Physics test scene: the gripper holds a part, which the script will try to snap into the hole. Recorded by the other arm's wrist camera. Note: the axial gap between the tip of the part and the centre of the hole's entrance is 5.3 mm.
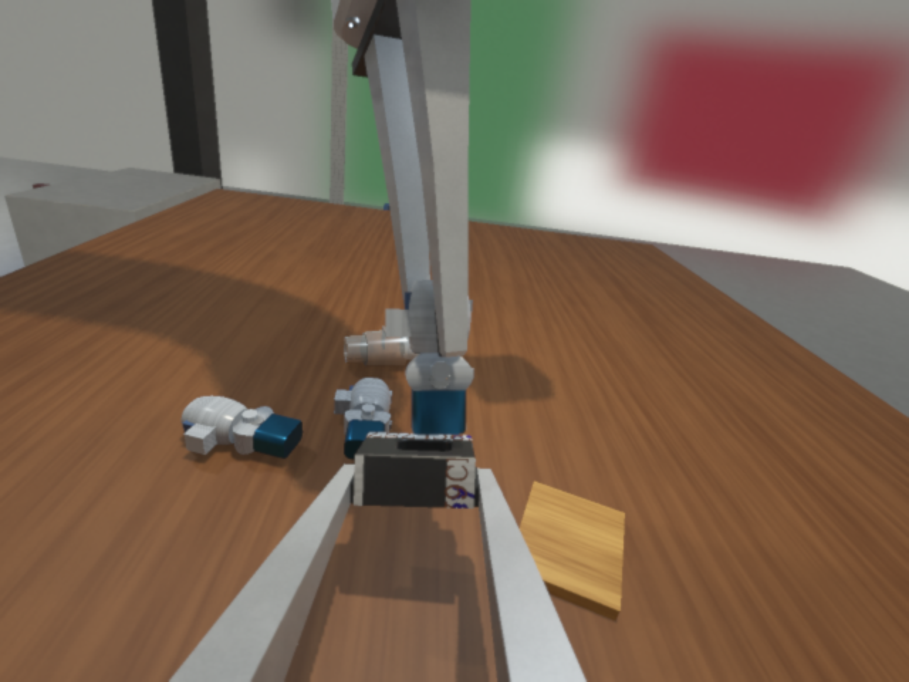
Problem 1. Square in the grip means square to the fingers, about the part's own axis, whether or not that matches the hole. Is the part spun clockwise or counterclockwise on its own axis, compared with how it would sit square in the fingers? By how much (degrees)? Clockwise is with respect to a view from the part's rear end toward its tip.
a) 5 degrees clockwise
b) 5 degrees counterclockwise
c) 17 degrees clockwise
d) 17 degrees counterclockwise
c

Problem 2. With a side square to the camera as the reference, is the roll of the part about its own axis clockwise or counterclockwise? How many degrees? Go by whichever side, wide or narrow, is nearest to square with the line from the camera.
5 degrees counterclockwise

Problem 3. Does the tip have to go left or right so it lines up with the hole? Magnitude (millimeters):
5.0 mm left

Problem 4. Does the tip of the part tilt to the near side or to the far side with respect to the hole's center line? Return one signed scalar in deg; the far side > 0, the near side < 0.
-2

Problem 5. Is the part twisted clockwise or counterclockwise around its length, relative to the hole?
counterclockwise

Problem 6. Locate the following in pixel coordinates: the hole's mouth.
(424, 444)

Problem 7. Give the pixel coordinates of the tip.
(438, 431)

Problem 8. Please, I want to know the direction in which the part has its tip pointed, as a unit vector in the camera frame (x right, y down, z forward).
[0.00, 1.00, 0.03]

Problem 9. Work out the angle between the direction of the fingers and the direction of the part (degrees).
5

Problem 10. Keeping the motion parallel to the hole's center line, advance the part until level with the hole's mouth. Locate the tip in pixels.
(438, 445)
